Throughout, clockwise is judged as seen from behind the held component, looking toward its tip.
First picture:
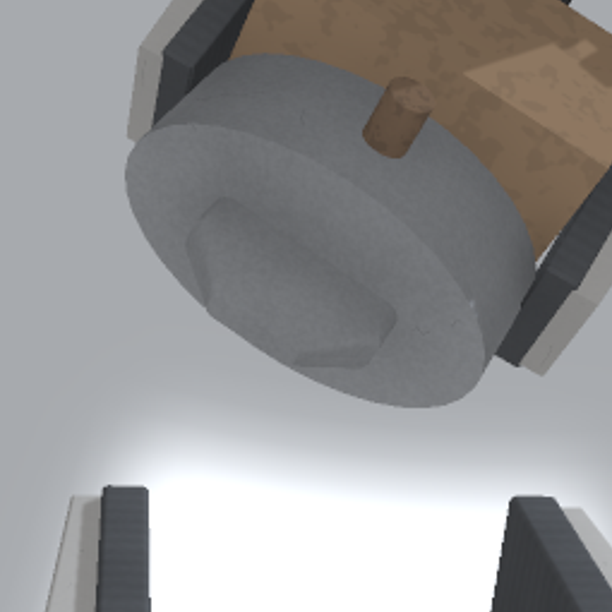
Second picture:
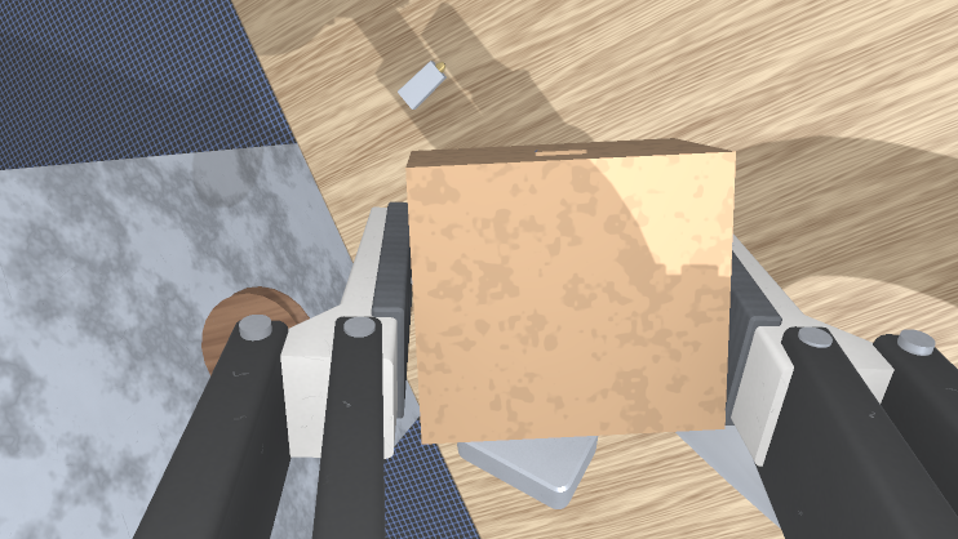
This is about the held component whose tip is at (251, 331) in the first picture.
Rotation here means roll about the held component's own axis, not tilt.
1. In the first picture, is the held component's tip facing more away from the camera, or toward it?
Toward
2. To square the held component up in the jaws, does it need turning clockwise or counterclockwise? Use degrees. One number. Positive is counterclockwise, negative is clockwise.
-4
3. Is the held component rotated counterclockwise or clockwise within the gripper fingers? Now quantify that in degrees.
4 degrees counterclockwise
